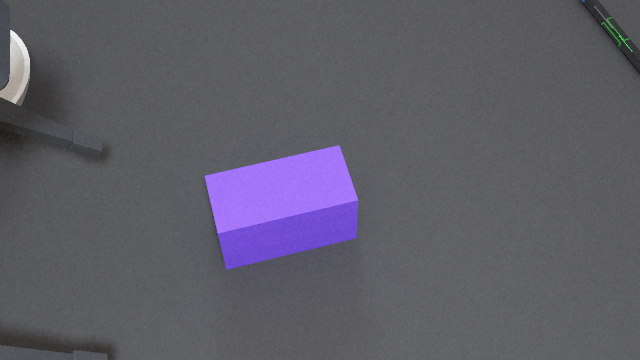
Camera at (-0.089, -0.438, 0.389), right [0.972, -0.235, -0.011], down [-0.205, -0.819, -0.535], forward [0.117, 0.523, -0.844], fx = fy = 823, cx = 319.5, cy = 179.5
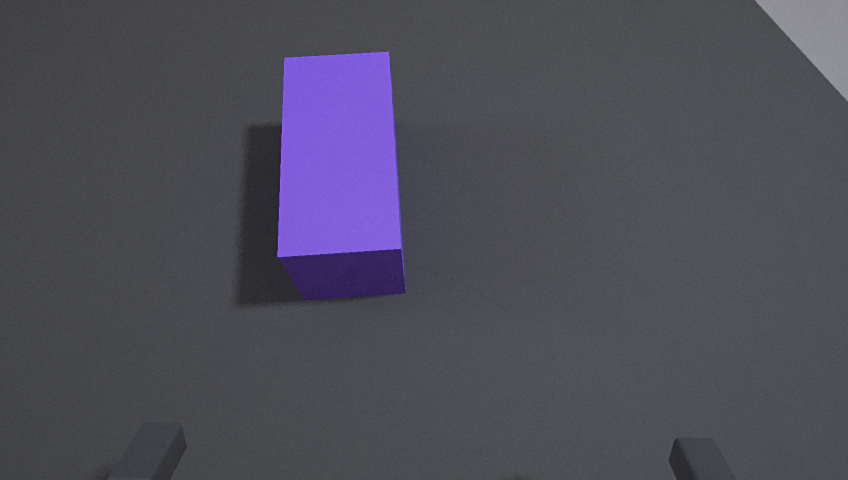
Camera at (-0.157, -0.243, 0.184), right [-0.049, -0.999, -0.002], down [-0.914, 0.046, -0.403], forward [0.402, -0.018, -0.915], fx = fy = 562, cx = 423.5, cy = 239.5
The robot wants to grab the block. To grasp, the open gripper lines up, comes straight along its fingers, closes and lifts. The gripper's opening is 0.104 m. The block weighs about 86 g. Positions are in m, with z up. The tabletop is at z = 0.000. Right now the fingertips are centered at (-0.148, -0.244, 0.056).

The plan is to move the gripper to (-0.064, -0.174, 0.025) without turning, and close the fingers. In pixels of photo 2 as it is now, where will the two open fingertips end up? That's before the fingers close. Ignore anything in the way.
(36, 181) and (356, 189)

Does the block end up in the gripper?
No.
